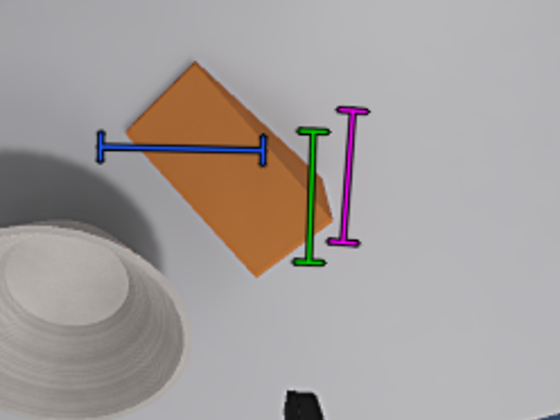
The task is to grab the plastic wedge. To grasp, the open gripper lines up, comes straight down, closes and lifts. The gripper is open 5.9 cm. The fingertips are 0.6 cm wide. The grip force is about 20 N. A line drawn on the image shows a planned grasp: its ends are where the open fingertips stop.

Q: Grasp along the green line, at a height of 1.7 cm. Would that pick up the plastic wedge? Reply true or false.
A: false
